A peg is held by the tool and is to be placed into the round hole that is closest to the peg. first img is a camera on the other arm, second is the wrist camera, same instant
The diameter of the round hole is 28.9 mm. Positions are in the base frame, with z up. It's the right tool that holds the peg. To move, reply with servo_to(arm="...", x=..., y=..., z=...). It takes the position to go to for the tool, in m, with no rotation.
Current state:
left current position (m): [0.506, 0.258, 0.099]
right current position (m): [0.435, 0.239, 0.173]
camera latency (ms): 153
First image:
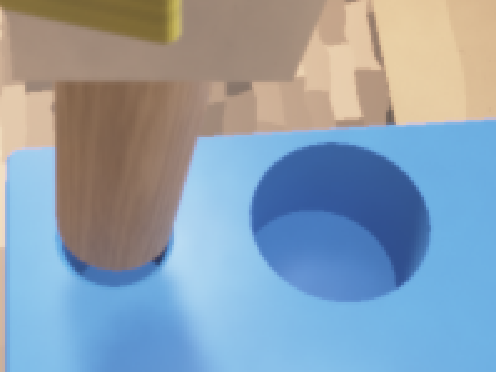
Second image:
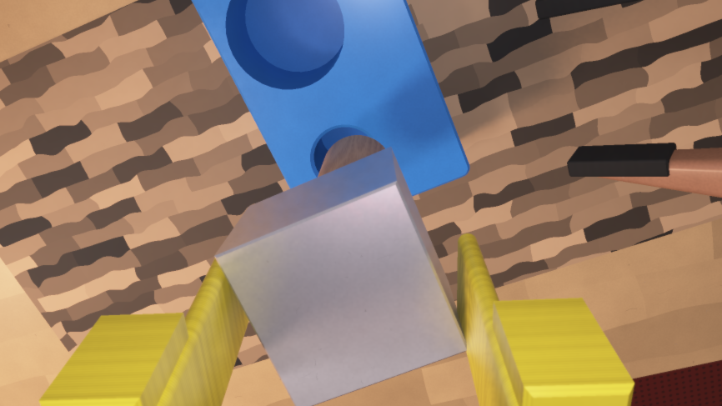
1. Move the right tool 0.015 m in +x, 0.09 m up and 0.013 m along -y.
servo_to(arm="right", x=0.450, y=0.226, z=0.263)
